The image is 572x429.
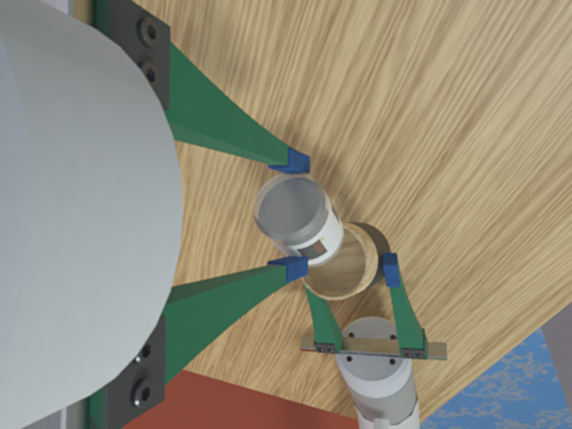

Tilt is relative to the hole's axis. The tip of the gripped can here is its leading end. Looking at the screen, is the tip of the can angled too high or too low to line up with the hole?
Too low

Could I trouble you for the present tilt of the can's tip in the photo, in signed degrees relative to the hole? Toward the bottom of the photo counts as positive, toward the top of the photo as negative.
+20°

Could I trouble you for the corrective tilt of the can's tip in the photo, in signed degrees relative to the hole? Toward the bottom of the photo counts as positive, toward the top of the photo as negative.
-20°

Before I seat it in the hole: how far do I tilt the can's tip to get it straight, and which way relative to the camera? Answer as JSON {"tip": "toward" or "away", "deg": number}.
{"tip": "toward", "deg": 11}

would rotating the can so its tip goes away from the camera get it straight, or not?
no

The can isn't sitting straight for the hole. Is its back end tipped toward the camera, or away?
Toward

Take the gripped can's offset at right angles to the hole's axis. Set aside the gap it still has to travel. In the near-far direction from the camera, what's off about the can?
It's too near the camera.

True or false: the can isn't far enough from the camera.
True

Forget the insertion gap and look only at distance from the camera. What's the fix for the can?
Move it away from the camera.

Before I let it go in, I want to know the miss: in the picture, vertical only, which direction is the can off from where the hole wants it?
Up

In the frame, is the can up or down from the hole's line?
It's up from the line in the frame.
